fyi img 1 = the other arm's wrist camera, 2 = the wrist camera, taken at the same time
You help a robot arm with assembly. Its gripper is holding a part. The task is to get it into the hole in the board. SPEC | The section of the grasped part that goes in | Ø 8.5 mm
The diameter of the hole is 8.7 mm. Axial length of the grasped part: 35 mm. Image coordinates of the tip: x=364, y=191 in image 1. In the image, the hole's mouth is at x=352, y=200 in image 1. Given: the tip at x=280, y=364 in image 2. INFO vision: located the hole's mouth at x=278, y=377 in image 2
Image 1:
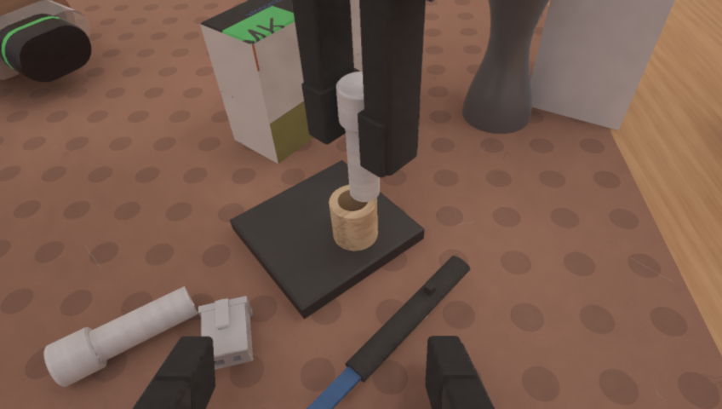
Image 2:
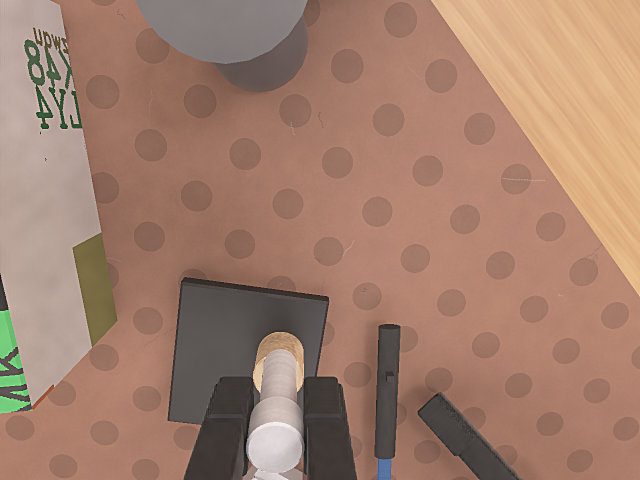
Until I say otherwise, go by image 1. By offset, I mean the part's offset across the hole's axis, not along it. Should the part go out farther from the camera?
No
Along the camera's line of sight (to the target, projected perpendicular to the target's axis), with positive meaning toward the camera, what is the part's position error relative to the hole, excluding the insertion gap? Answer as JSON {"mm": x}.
{"mm": -3}
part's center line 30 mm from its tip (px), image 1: x=361, y=102
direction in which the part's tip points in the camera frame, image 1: [0.03, 0.69, 0.73]
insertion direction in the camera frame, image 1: [0.04, 0.69, 0.72]
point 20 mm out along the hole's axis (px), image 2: x=274, y=421
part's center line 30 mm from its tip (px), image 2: x=276, y=433
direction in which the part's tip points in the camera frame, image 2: [-0.05, -0.22, 0.97]
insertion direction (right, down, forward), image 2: [-0.04, -0.23, 0.97]
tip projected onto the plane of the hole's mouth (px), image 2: x=280, y=362
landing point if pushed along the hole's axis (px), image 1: x=364, y=192
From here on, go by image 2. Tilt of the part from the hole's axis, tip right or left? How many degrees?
left, 1°
